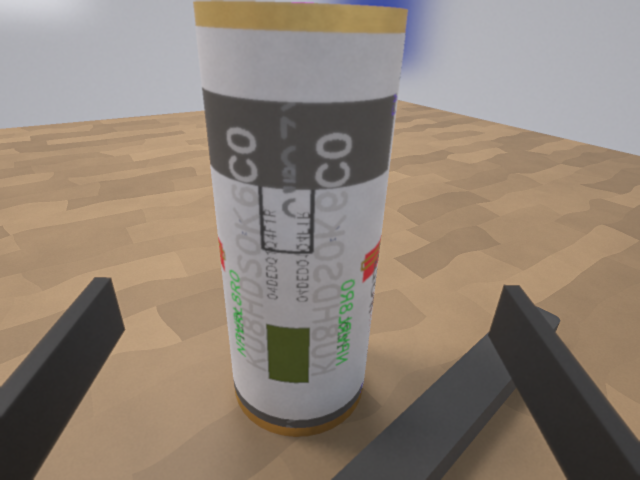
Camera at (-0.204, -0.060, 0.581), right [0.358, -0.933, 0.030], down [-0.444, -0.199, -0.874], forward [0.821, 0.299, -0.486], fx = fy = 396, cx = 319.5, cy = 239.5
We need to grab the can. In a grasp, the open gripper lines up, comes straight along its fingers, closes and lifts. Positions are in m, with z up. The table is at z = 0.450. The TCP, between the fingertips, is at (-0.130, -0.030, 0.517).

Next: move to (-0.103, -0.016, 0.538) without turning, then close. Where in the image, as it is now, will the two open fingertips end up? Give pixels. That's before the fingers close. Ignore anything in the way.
(137, 181) and (461, 189)

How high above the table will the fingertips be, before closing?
0.088 m

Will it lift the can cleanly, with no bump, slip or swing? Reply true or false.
true

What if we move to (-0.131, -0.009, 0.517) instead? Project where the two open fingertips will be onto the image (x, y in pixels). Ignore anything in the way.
(53, 285) and (411, 292)

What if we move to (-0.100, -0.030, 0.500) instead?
(197, 294) and (481, 299)

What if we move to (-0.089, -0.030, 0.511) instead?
(213, 250) and (490, 255)

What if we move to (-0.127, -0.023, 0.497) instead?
(120, 347) and (452, 351)

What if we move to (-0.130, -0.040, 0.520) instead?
(147, 301) and (539, 308)

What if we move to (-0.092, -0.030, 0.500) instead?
(211, 280) and (482, 285)

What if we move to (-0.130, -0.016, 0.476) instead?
(112, 397) and (415, 400)
